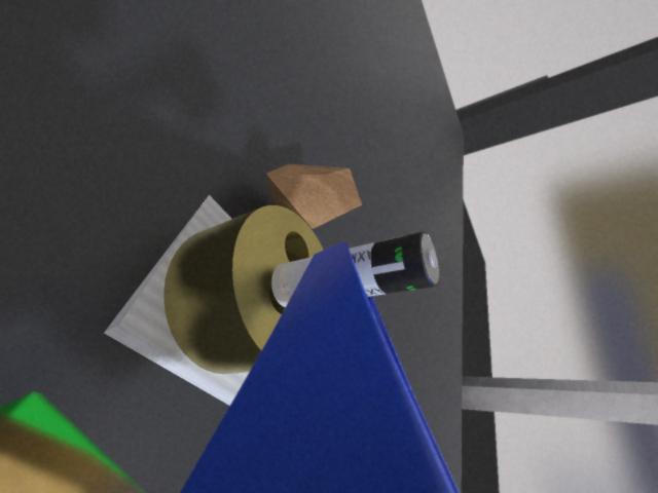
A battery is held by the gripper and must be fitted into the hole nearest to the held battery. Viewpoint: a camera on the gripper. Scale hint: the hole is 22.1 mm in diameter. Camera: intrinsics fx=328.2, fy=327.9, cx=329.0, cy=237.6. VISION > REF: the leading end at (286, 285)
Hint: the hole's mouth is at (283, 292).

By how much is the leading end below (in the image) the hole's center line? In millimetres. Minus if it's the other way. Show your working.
Leading end at (286, 285), hole at (283, 292)
Gap along the axis ≈ 3.7 mm
Pushed straight in, it lands at (280, 286)
Its miss has a component of 6.4 px toward the top of the picture
Scale that way ≈ 2.07 px/mm
Offset = 6.4 / 2.07 = 3.1 mm
Answer: -3.1
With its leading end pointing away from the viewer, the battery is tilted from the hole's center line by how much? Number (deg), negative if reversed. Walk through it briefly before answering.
If it were straight, the battery would be seen about 53° from end-on
It's seen about 50° from end-on
Its rear end leans 53 - 50 = 3° toward the viewer, so its leading end points away from the viewer
Answer: 3
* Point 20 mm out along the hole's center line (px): (317, 284)
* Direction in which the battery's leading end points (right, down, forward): [-0.83, 0.22, 0.51]
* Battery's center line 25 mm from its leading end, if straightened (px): (330, 274)
